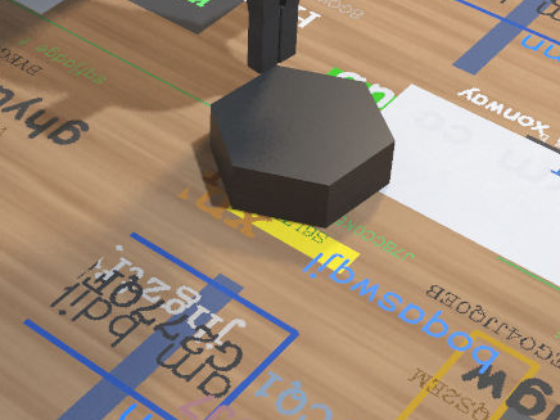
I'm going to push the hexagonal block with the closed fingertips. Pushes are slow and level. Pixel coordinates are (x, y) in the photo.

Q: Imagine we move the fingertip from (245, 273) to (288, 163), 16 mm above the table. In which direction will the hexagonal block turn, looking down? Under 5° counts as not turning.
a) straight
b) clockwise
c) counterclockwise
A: a
